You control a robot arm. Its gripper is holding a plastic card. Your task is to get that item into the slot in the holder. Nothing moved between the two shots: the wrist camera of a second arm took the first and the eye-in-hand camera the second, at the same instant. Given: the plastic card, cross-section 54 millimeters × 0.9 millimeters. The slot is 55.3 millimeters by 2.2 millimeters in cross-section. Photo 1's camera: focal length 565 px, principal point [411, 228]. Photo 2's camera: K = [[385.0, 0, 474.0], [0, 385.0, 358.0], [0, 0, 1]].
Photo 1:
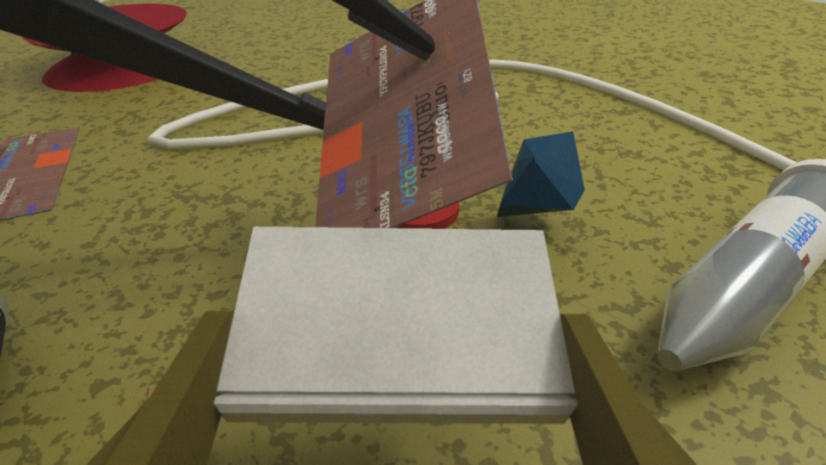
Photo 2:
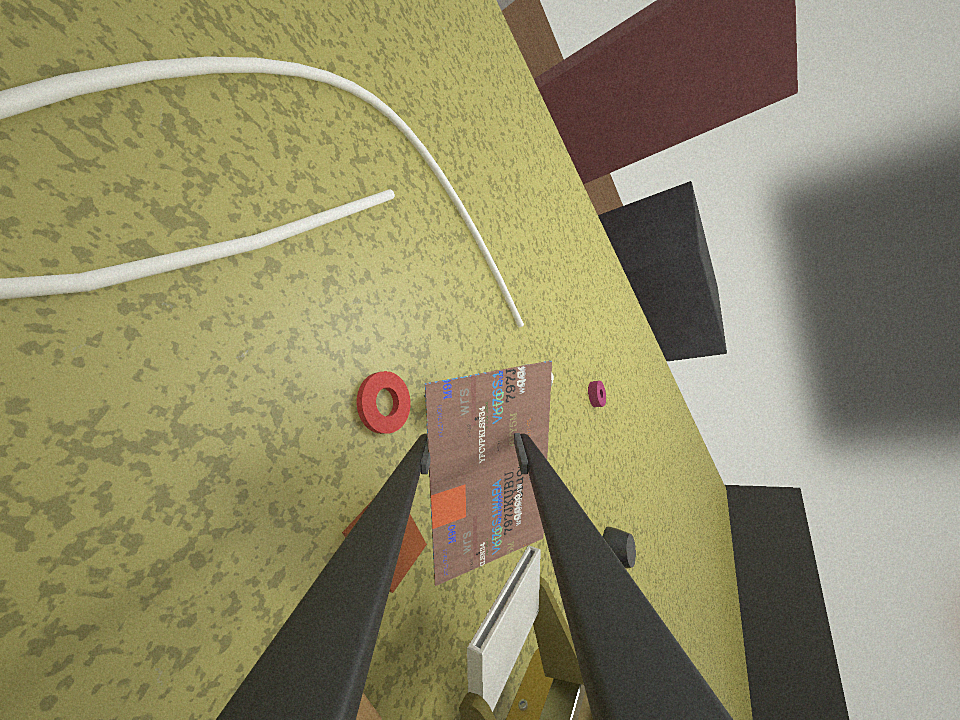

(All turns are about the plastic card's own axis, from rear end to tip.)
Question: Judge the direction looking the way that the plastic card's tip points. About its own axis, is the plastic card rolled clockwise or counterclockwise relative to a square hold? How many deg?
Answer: 28.3 degrees counterclockwise
